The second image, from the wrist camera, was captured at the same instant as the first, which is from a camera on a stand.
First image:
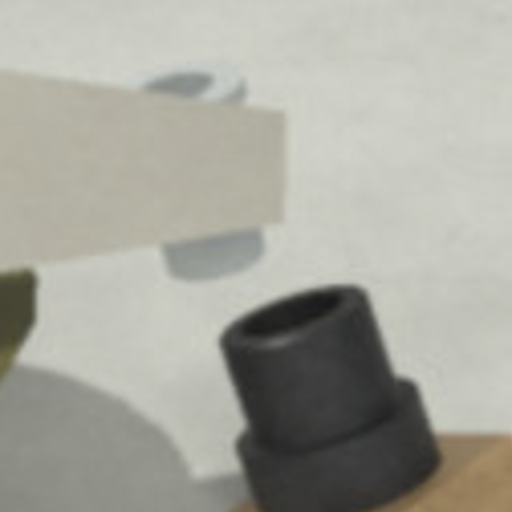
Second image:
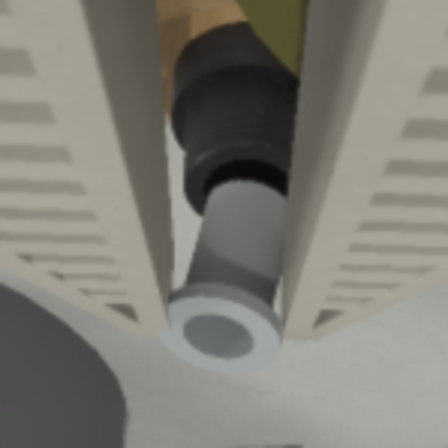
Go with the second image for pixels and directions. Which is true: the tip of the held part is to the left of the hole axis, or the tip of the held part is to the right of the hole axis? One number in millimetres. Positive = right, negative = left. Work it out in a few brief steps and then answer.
Leading end at (250, 212), hole at (248, 191)
Gap along the axis ≈ 9.1 mm
Pushed straight in, it lands at (250, 158)
Its miss has a component of 2.0 px right
Scale that way ≈ 7.84 px/mm
Offset = 2.0 / 7.84 = 0.3 mm
Answer: 0.3

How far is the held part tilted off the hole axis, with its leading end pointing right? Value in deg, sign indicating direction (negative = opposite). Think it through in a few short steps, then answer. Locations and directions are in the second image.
Leading end at (250, 212)
10 mm back along its center line: (234, 274)
If it were straight, that would be at (250, 275)
The difference has a component of 15.6 px left
At about 8.48 px/mm, that's 15.6 / 8.48 = 1.8 mm
Its back end leans asin(1.8 / 10) = 10° that way, so its leading end points right
Answer: 10

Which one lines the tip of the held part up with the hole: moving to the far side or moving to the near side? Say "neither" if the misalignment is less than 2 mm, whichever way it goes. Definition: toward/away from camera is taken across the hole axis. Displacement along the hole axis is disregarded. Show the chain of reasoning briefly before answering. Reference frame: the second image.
The second image: leading end at (250, 212), hole at (248, 191)
The first image: leading end at (216, 258), hole at (291, 314)
Let g be the gap along the axis, d the offset away from the second image's camera, and s the offset to the right in the second image
s ≈ 0.3 mm
In the second image it looks 2.5 mm out along the axis: 0.73 g + 0.68 d = 2.5
In the first image it looks -5.6 mm across the axis (right is positive): 0.9 d - 0.43 s = -5.6
Solving: g = 9.1 mm, d = -6.1 mm
Answer: far side
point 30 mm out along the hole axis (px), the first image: (201, 49)
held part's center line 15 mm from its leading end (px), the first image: (184, 127)
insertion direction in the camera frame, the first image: [0.31, 0.89, 0.33]
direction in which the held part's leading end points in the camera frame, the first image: [0.20, 0.85, 0.48]
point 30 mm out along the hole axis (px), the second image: (247, 380)
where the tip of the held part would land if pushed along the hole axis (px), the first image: (243, 337)

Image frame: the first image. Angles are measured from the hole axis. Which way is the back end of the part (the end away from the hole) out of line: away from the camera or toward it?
Toward it

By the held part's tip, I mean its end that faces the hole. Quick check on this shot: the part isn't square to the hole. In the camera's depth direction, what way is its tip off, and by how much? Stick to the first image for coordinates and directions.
Away from the camera, 9°
